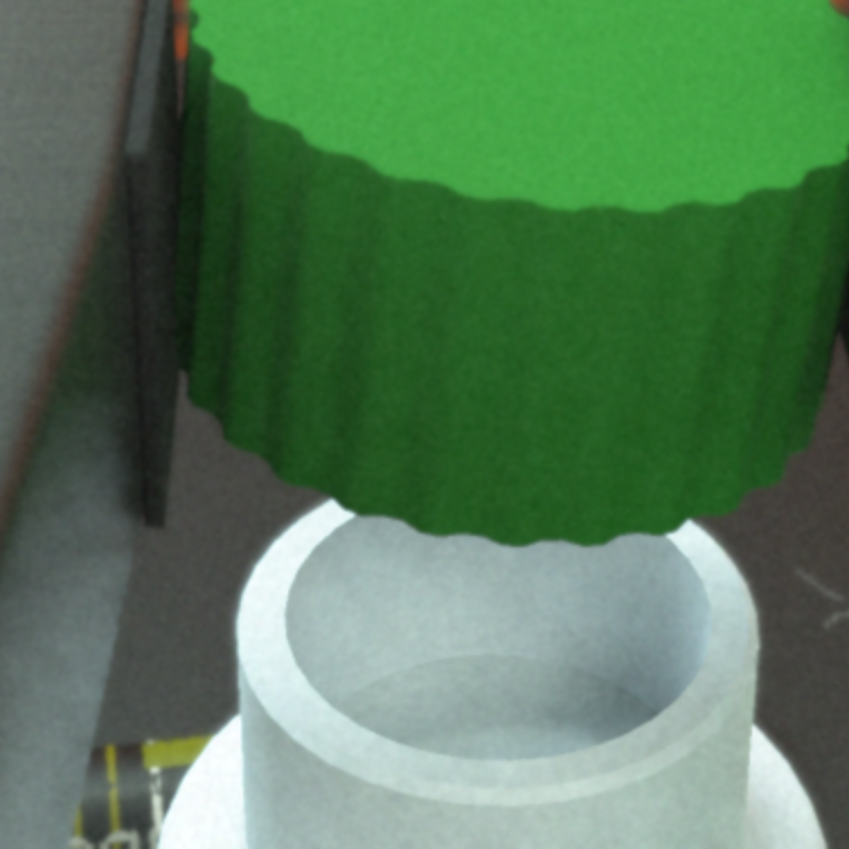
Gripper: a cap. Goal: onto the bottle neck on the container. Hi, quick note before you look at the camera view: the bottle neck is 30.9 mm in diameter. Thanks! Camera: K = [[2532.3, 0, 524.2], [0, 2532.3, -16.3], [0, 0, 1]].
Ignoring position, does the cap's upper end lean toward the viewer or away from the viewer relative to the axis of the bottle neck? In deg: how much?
0 degrees
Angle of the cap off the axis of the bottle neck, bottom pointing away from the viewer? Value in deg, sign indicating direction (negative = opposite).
0
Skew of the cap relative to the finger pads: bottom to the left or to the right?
left
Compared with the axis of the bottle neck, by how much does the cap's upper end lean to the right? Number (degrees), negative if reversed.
+6
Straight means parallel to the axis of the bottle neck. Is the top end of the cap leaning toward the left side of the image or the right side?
Right side
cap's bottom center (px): [497, 339]
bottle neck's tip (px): [498, 610]
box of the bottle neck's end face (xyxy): [248, 461, 748, 787]
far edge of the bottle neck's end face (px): [501, 460]
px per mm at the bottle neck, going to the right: 16.9
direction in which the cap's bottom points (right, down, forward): [-0.12, 0.90, 0.42]
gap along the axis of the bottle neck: 19.2 mm
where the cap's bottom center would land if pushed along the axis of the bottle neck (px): [491, 612]
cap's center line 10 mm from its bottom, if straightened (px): [500, 184]
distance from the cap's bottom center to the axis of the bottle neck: 0.5 mm
